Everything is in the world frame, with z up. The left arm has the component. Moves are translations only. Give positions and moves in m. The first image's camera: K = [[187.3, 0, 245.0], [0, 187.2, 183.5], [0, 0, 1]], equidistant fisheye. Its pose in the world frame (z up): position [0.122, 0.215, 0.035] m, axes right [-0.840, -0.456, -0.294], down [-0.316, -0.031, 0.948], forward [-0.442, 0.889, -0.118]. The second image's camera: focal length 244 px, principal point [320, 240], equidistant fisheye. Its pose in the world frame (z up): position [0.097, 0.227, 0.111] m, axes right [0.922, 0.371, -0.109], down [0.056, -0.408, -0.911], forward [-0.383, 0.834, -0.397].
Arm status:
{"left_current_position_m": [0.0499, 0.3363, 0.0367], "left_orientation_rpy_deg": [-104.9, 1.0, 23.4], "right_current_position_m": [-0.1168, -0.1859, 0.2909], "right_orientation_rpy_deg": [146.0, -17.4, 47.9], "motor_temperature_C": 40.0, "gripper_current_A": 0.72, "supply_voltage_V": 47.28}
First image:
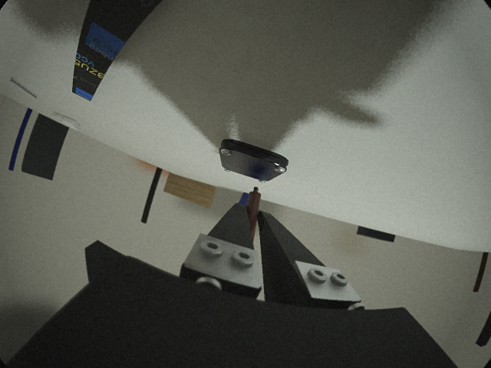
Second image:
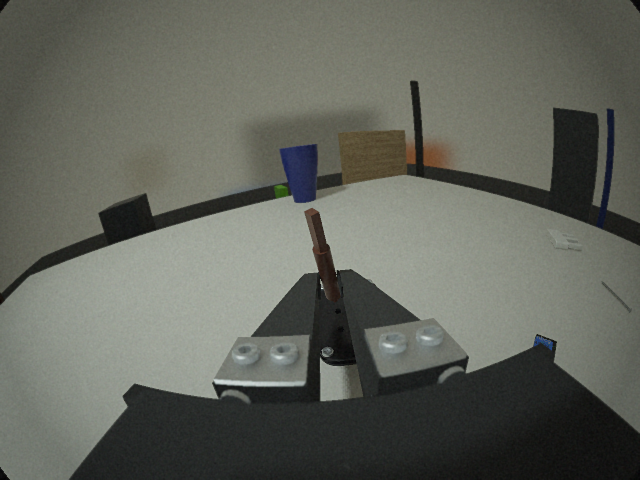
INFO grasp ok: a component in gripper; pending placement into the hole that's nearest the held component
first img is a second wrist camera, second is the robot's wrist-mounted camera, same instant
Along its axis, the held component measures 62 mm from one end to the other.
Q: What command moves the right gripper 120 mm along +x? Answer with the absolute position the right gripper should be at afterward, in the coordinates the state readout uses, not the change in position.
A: [0.0032, -0.1859, 0.2909]
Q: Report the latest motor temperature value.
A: 40.0 C
